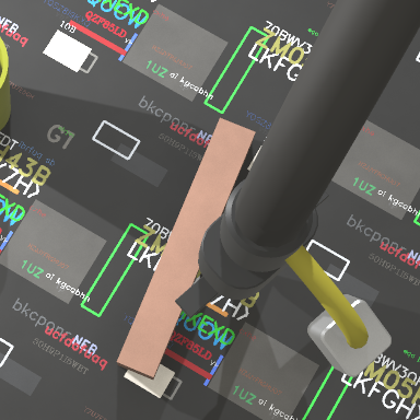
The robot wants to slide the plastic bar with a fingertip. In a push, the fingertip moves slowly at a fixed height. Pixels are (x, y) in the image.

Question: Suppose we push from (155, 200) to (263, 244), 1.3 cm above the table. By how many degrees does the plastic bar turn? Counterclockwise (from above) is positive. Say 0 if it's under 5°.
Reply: -41
